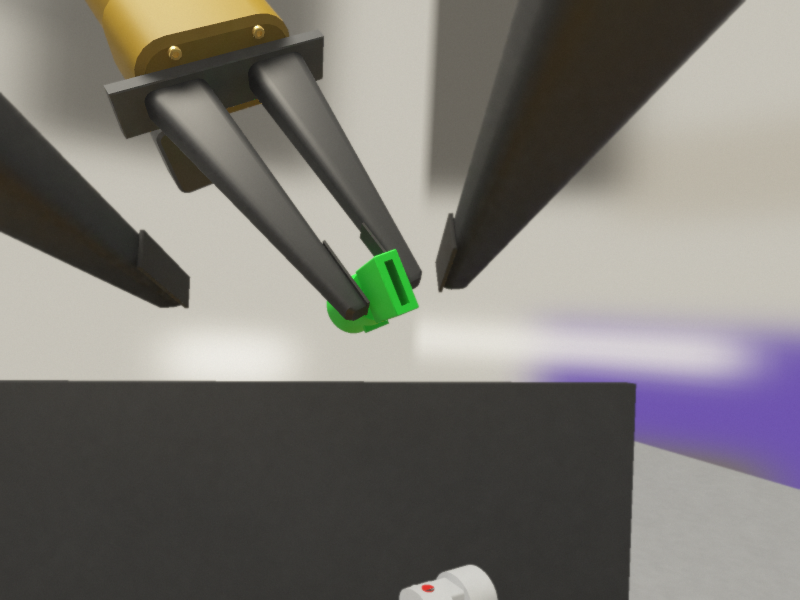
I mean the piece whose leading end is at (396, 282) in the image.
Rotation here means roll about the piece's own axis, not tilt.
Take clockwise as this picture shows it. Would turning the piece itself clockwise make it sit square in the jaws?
No
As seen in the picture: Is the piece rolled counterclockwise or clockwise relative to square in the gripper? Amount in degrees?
Clockwise, 6°
